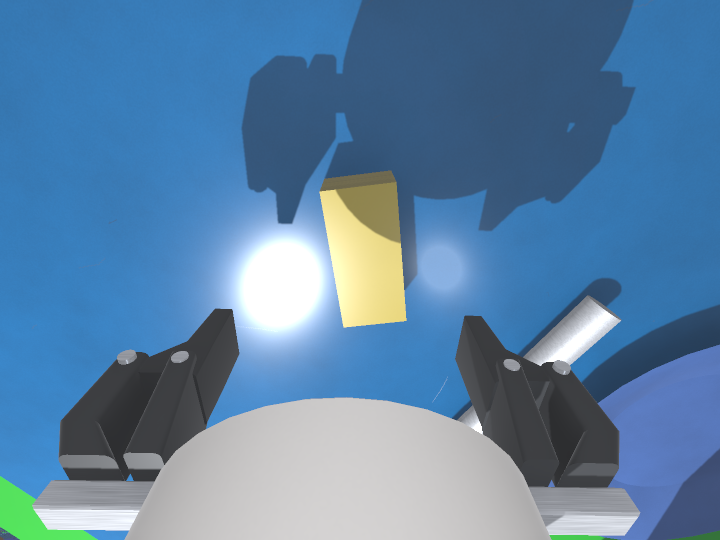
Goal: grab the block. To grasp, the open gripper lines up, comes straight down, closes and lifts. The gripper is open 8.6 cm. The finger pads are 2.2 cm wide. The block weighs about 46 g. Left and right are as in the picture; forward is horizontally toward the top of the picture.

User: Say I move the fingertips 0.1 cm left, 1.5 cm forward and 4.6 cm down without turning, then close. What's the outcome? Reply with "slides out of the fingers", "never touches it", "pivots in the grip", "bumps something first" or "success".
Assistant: success
